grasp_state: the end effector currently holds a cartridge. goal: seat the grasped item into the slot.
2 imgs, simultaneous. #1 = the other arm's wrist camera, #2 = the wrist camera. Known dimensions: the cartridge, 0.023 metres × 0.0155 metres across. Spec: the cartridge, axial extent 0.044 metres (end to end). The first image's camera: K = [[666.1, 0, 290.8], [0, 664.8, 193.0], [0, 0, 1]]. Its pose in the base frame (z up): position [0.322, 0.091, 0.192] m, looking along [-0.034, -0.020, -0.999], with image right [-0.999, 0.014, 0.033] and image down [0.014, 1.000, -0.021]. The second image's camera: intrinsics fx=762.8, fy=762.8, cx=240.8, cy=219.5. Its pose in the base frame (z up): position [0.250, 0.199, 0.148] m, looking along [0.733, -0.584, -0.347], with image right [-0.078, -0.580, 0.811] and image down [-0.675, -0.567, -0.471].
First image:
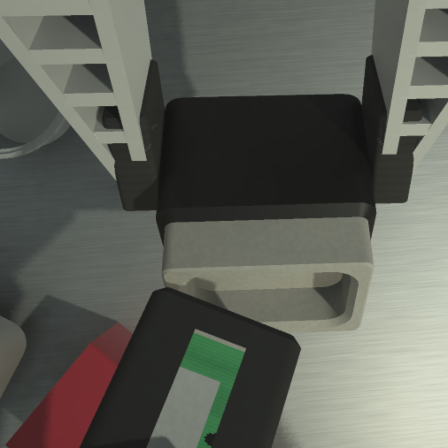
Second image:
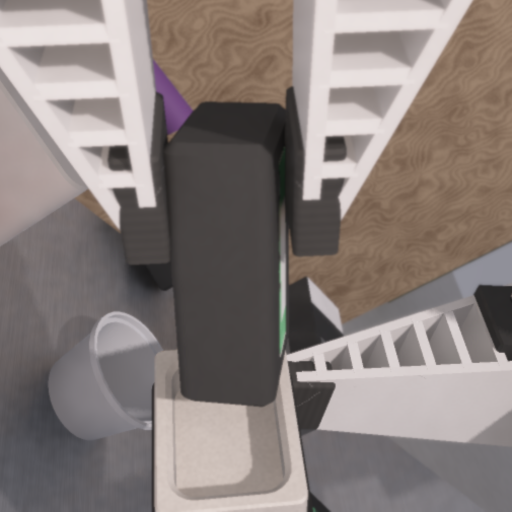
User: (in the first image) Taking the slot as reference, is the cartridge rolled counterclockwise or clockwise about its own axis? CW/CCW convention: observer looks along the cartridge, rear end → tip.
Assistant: Clockwise
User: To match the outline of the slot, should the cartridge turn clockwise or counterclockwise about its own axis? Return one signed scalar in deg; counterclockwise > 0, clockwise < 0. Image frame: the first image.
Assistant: 13.8
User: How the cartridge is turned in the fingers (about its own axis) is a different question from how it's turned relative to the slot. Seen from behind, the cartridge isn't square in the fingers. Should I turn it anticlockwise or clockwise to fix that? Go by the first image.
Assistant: anticlockwise
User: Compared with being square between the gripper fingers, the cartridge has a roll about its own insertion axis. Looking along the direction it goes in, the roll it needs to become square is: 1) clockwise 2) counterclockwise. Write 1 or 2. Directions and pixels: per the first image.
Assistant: 2
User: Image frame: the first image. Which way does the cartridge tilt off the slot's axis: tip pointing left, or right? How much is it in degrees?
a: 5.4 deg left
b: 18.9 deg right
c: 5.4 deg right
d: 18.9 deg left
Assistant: b
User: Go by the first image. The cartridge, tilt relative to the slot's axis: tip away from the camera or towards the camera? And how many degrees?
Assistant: Away, 0.6 deg
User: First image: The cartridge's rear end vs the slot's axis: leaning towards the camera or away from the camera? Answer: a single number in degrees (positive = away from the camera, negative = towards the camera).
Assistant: -0.6
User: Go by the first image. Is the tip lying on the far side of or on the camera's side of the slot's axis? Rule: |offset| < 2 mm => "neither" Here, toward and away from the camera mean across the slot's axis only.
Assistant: Camera's side
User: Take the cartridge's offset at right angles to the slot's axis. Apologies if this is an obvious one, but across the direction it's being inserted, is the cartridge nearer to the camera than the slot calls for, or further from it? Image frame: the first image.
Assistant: nearer
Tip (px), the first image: (223,326)
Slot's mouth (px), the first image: (269,304)
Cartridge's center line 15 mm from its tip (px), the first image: (187,422)
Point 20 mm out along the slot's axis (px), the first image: (273,431)
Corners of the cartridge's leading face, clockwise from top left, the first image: (165,285), (296,336), (276,363), (158,318)
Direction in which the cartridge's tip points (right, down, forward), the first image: [0.28, -0.77, 0.58]
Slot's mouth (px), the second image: (225,419)
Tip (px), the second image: (237,366)
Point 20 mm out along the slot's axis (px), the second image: (220,347)
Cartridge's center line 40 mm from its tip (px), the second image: (230,145)
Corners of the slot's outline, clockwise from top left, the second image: (170,362), (269,353), (287,485), (173,495)
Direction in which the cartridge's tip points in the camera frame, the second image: [0.03, 0.91, 0.42]
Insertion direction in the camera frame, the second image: [0.02, 0.72, 0.69]
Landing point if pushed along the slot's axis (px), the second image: (238,383)
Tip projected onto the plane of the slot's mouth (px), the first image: (224,297)
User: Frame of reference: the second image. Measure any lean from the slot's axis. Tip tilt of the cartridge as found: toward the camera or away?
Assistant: As found, the tip is tilted 18.9° toward the camera.
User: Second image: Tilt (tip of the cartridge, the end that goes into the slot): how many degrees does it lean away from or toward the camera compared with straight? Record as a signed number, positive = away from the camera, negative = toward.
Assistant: -18.9°
